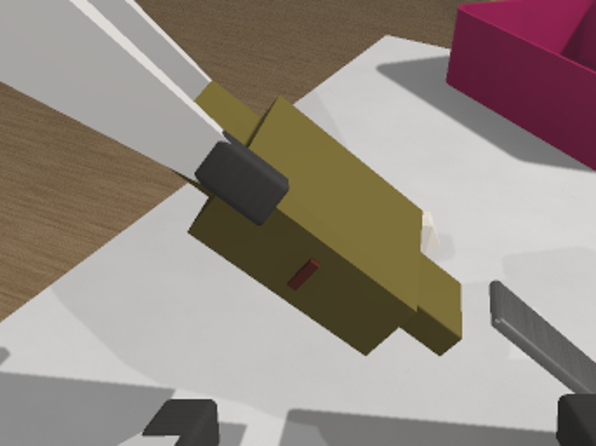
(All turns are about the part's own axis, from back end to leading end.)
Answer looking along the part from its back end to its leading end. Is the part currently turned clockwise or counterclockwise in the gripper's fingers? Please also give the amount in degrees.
Clockwise, 20°
